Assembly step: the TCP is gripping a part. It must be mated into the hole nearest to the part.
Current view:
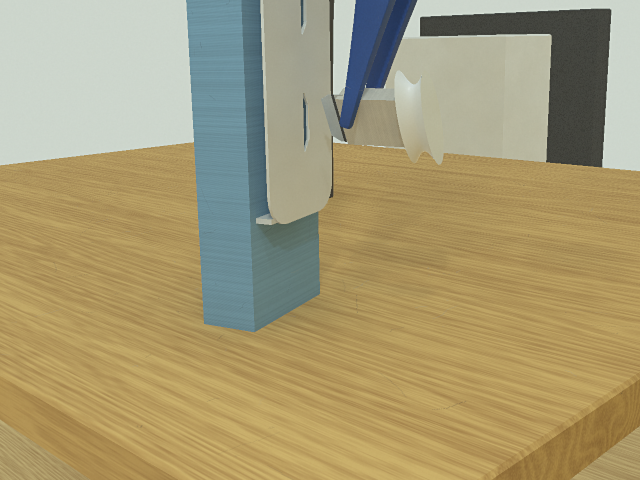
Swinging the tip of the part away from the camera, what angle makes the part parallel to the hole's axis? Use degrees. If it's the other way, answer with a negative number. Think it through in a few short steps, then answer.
If it were straight, the part would be seen about 63° from end-on
It's seen about 61° from end-on
Its back end leans 63 - 61 = 2° toward the camera, so its tip points away from the camera
=> -2
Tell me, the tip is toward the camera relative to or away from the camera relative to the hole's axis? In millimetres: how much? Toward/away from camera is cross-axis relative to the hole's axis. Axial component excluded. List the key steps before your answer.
Tip at [327, 115], hole at [306, 122]
Gap along the axis ≈ 13.8 mm
Pushed straight in, it lands at [306, 115]
Its miss has a component of 0.1 px toward the camera
Scale that way ≈ 0.83 px/mm
Offset = 0.1 / 0.83 = 0.1 mm
=> Toward, 0.1 mm
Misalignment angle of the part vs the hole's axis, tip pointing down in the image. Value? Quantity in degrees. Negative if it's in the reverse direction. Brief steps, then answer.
Tip at [327, 115]
50 mm back along its center line: [409, 118]
If it were straight, that would be at [410, 117]
The difference has a component of 0.7 px down in the image
At about 1.88 px/mm, that's 0.7 / 1.88 = 0.4 mm
Its back end leans asin(0.4 / 50) = 0° that way
=> 0
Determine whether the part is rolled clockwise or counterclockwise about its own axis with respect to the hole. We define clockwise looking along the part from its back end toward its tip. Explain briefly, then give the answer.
Across its tip, its midline runs from [322, 97] to [332, 133]
Matched to the hole, that would run from [327, 94] to [328, 136]
So it's rolled about 29° counterclockwise
=> Counterclockwise
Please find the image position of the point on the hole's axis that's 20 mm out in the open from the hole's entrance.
[337, 122]
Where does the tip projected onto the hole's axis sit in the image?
[327, 122]
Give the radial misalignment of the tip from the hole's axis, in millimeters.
3.8 mm
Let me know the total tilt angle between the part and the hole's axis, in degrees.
2 deg
